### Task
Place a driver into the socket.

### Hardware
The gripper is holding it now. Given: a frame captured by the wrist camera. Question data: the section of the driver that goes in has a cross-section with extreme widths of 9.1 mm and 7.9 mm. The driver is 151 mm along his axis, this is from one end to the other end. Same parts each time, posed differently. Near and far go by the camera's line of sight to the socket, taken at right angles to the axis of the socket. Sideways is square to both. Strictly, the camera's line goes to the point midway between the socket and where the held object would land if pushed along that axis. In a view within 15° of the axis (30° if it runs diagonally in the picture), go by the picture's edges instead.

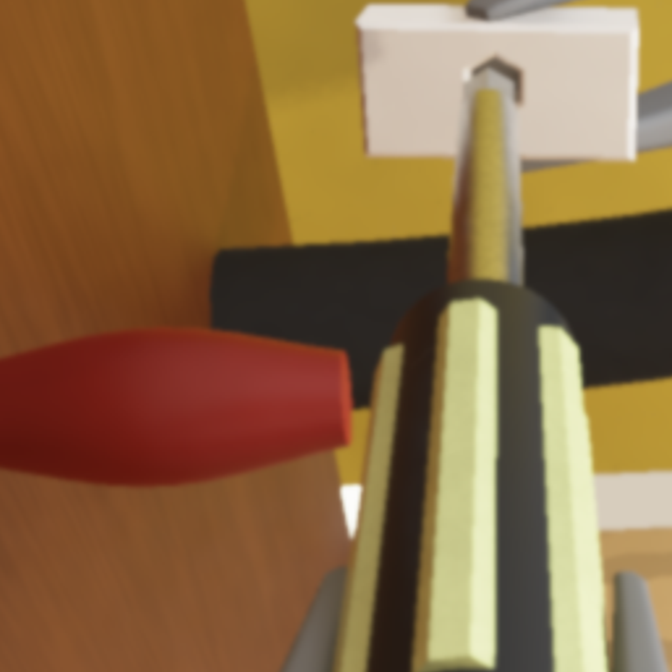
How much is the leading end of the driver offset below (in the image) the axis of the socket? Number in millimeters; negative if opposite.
-1.5

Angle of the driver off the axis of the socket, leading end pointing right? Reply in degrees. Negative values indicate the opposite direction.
-3

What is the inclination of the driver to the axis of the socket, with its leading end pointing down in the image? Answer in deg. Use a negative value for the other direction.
-6

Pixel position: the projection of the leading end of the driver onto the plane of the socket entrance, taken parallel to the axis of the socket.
(494, 78)

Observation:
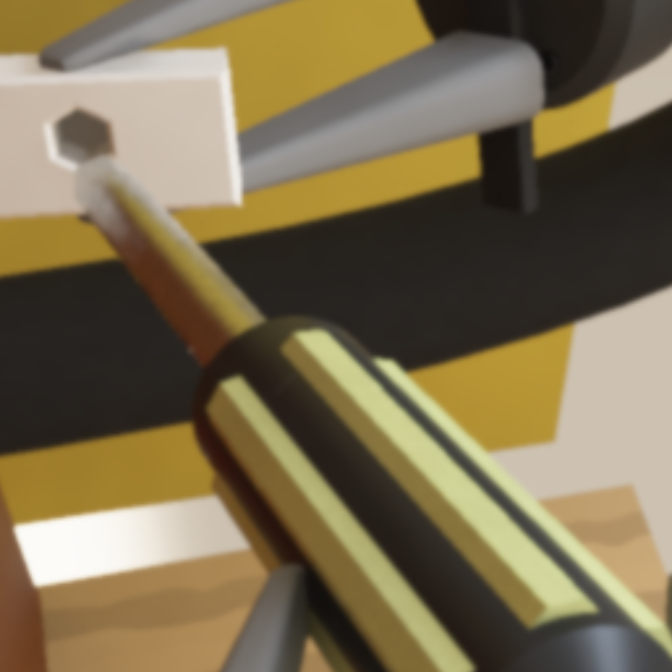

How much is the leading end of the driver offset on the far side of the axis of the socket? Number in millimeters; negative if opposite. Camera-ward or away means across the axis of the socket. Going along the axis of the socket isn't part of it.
1.8

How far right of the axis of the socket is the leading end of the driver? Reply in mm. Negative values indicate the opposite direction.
4.3

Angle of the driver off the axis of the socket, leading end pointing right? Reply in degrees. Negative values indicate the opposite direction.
-15

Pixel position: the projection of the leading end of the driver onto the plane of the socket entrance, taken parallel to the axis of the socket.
(106, 160)

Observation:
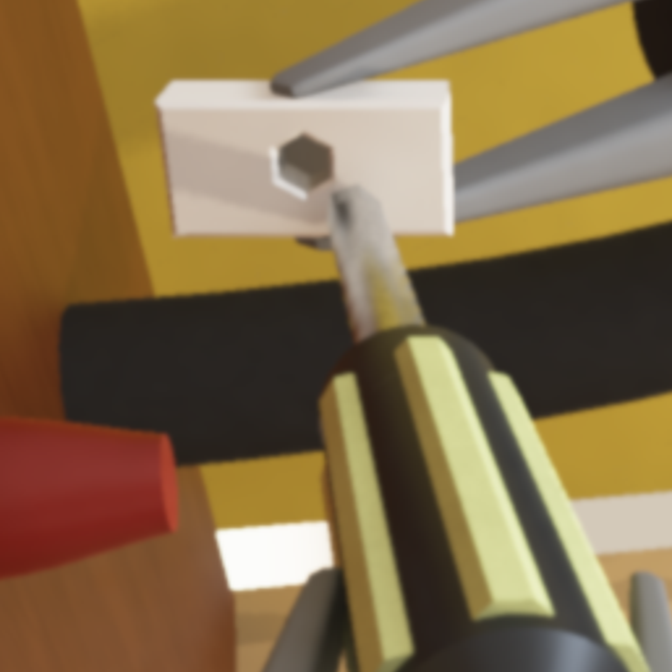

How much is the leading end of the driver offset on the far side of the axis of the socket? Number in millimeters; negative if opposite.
3.6

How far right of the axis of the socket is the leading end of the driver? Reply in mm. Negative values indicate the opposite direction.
9.5

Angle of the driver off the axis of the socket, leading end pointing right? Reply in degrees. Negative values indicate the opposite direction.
-7

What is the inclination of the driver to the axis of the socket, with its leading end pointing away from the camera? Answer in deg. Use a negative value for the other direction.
4

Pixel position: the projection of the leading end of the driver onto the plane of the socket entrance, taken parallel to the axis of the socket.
(354, 205)

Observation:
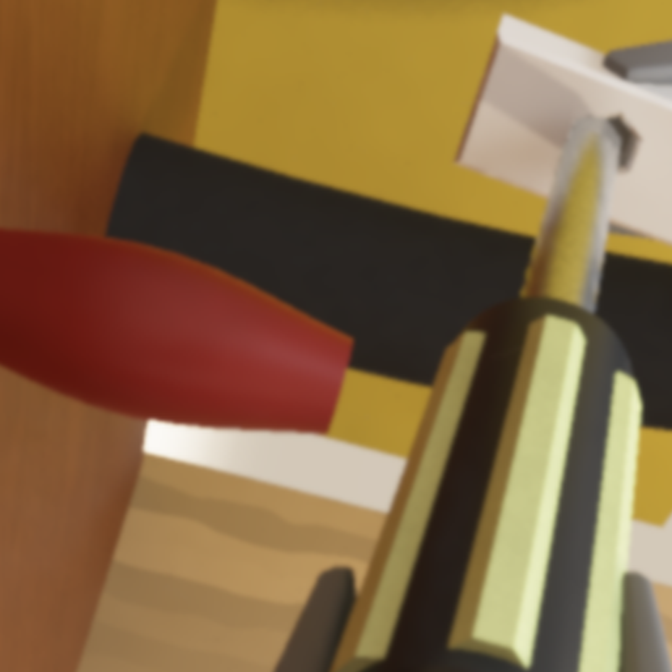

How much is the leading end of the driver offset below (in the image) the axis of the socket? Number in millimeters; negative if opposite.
-1.2

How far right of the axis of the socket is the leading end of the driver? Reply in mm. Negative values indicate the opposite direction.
-2.3

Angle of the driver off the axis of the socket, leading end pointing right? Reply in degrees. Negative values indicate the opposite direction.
4

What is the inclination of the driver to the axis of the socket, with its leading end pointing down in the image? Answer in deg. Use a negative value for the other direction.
-3

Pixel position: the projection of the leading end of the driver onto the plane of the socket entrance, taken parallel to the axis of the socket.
(593, 137)

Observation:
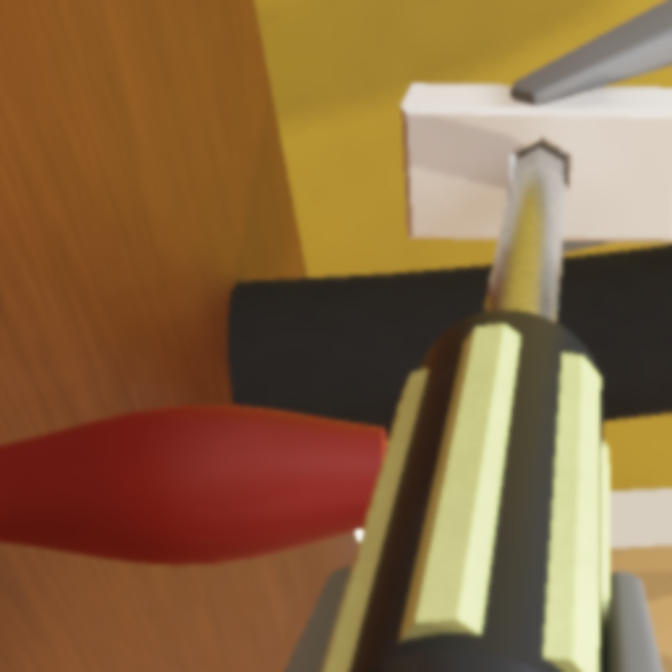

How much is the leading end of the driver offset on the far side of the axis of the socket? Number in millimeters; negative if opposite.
0.0

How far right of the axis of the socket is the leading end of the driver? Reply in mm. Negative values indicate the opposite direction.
0.0

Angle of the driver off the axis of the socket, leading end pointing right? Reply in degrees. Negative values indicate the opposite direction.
0

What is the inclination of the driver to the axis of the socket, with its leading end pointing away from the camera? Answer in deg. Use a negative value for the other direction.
0

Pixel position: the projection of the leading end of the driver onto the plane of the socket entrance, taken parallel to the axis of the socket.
(540, 170)

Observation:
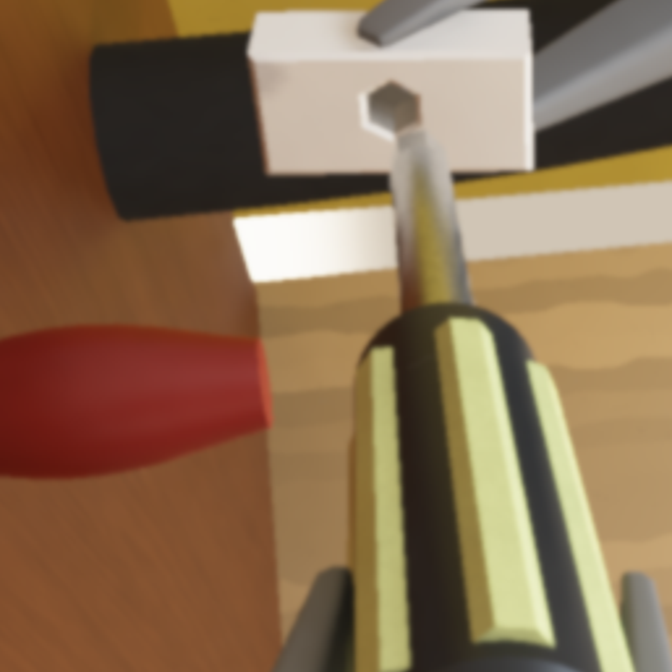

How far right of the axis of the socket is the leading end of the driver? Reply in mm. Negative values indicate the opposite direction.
4.6

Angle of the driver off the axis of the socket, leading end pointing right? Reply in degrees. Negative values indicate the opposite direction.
-3

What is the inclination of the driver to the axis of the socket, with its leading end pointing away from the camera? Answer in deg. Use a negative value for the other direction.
13

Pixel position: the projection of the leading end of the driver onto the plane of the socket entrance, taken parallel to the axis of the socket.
(419, 112)

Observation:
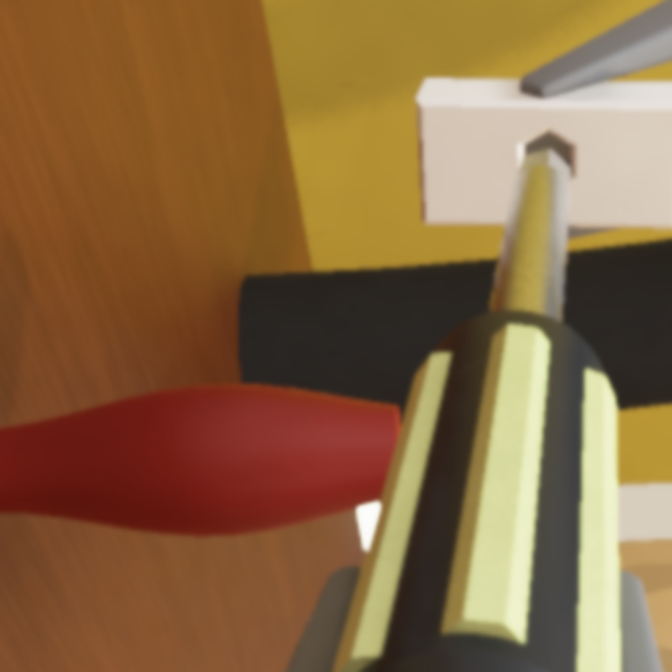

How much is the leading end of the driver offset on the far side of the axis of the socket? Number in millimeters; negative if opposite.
-2.2

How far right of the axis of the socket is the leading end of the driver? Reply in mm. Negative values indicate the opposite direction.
-0.4

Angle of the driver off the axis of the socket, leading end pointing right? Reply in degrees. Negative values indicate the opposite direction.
0

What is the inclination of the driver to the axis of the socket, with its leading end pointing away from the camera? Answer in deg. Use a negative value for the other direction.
0

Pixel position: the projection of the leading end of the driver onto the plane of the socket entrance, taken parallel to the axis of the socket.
(546, 147)

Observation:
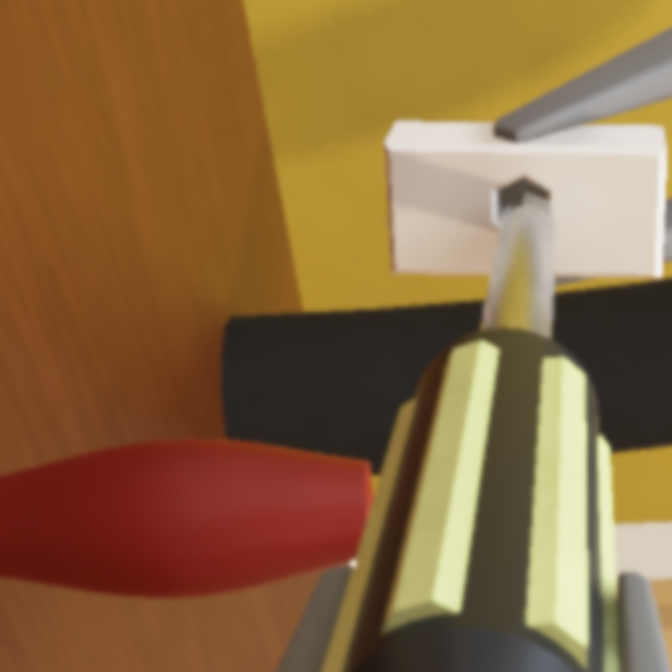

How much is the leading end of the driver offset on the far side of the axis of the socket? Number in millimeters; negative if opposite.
1.1

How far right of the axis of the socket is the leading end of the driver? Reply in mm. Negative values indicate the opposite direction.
1.6

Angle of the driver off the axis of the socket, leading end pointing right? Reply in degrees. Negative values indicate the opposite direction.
0

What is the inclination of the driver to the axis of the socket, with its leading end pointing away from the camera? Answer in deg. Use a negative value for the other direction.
2

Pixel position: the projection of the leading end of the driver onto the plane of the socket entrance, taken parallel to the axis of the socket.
(530, 215)
